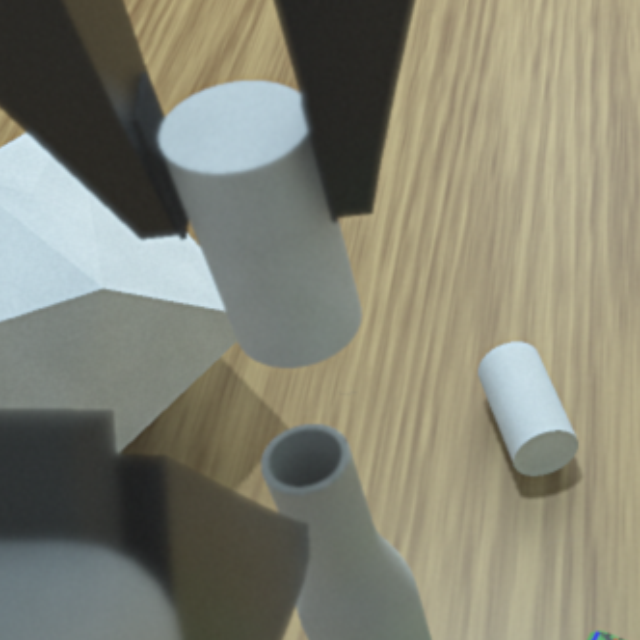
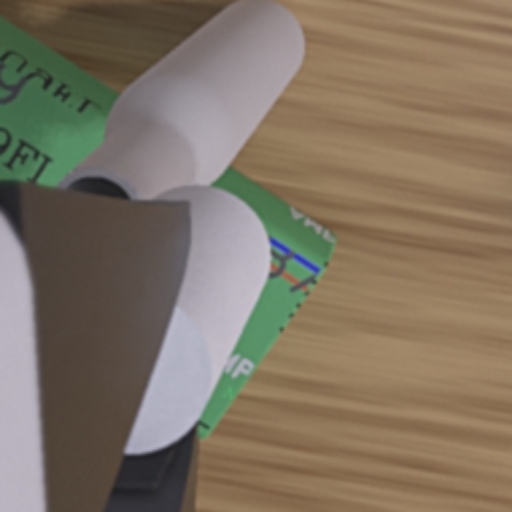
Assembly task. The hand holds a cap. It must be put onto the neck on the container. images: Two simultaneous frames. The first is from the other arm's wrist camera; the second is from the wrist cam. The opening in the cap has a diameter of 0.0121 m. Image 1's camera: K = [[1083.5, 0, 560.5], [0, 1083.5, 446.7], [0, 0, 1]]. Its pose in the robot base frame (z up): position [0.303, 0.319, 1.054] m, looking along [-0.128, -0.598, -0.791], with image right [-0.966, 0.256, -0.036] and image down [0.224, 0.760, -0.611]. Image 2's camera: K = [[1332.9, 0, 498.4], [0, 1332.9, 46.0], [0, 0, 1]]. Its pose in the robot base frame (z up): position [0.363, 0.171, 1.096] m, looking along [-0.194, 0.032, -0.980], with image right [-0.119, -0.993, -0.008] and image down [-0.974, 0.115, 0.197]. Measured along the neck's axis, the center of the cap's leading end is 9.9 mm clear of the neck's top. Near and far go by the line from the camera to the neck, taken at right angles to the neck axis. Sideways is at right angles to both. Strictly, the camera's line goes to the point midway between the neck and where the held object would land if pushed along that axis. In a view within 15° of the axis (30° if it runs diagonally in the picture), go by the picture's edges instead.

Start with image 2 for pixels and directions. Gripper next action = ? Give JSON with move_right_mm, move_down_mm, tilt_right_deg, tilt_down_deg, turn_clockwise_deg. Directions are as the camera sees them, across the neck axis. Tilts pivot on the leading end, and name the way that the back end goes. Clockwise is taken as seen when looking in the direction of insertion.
{"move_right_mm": -14.7, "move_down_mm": -1.4, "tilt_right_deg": 0, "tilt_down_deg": 0, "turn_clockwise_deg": 0}
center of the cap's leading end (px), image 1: [299, 322]
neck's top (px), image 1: [305, 457]
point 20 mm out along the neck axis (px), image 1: [266, 353]
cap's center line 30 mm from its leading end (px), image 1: [237, 130]
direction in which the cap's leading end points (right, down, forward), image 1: [0.04, 0.61, 0.79]
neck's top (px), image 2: [95, 213]
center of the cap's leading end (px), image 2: [198, 253]
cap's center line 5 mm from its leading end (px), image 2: [188, 269]
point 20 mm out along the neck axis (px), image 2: [38, 274]
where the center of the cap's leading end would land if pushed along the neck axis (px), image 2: [217, 225]
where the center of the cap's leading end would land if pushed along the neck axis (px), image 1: [315, 372]
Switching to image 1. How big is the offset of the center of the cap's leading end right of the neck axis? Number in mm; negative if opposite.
4.9
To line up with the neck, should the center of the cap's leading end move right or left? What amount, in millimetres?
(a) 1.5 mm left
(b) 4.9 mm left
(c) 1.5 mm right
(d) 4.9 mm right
b
